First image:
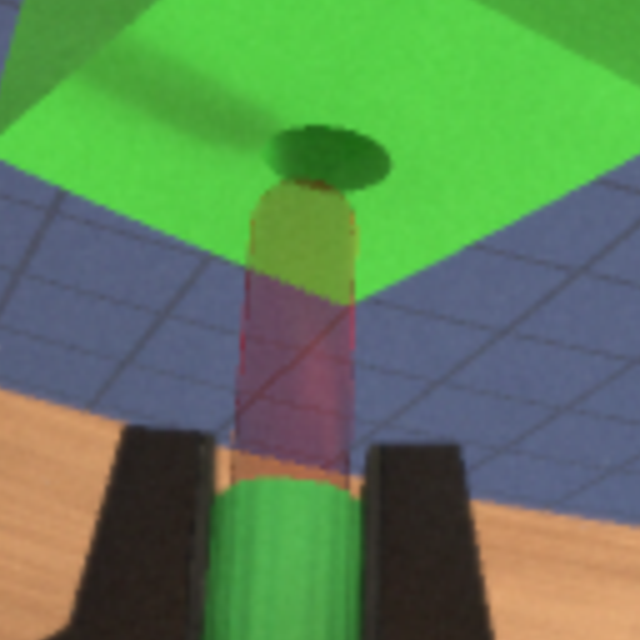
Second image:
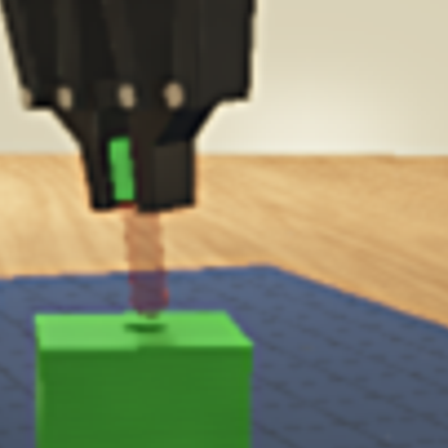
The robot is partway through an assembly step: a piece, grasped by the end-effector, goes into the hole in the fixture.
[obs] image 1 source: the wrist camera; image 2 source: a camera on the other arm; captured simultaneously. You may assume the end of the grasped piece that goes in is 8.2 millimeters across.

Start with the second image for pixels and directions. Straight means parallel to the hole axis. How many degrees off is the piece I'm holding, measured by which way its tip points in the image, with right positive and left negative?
6.3°
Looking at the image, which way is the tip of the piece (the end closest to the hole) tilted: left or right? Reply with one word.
right
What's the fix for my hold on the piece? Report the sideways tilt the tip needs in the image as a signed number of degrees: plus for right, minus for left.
-6.3°
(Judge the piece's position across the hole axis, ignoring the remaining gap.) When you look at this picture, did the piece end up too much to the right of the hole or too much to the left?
right
